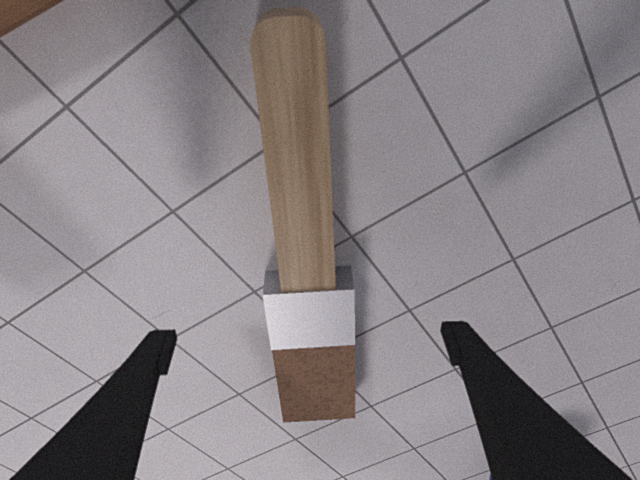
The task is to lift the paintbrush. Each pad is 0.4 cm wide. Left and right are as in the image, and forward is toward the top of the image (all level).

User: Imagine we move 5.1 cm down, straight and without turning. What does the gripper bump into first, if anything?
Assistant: The table
